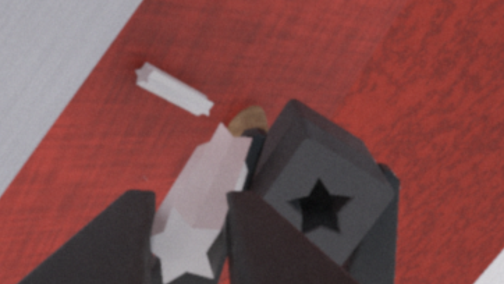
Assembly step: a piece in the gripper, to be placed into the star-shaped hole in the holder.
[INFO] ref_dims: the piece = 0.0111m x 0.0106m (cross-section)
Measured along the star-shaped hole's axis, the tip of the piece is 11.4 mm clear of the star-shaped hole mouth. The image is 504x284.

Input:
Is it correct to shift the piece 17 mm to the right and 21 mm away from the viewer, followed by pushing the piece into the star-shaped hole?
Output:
No. Swing the piece's tail end 6° to the right and 5° away from the viewer, pivoting on its leading end. Twist it 7° clockwise, as seen from its tail end. Then make that move, and guide it straight in.
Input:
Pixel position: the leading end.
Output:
(226, 150)
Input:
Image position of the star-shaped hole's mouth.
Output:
(319, 209)
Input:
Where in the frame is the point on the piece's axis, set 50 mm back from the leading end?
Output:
(188, 234)
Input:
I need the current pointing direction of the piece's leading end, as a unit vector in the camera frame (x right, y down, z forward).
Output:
[0.15, -0.27, 0.95]
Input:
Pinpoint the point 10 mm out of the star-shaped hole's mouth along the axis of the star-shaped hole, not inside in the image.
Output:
(325, 226)
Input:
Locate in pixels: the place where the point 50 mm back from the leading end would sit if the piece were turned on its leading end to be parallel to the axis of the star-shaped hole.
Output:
(230, 258)
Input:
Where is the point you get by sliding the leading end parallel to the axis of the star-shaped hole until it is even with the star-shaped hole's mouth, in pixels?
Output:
(225, 134)
